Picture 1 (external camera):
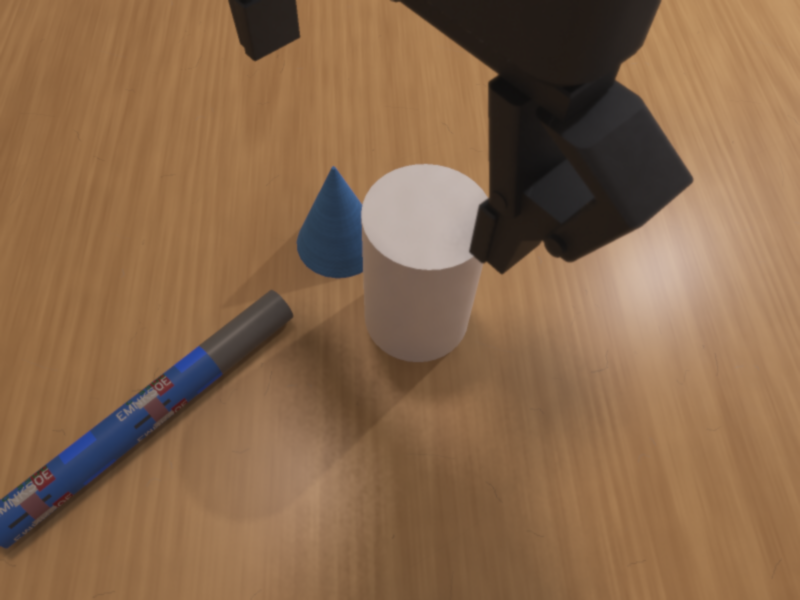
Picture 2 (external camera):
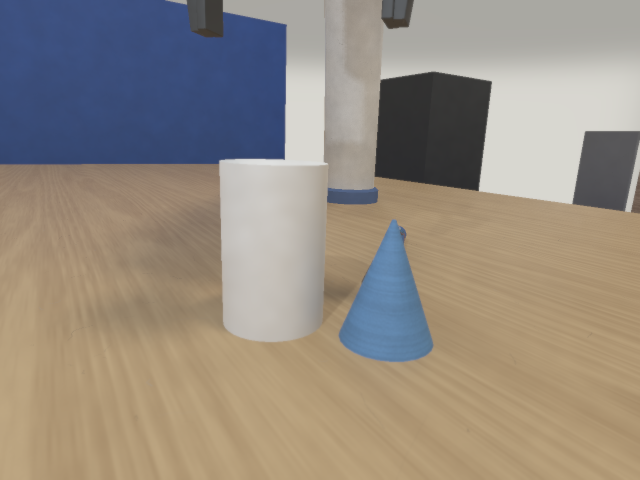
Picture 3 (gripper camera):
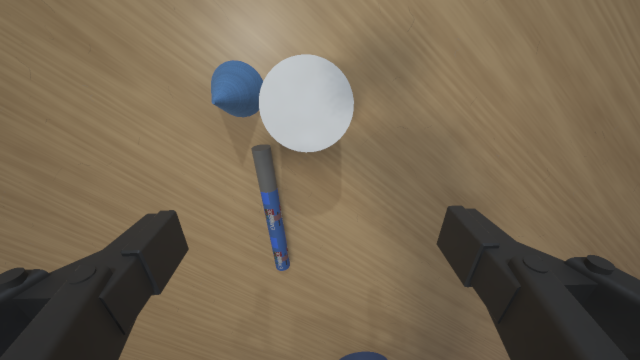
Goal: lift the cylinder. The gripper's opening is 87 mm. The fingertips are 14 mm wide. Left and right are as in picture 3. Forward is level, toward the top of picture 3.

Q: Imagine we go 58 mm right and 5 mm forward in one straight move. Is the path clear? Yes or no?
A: Yes
